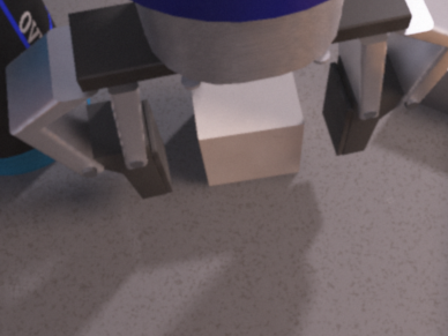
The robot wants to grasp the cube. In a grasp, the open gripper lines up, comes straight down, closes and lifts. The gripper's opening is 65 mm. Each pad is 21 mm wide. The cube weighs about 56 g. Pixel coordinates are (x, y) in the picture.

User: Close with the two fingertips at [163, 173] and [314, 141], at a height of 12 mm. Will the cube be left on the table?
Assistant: No
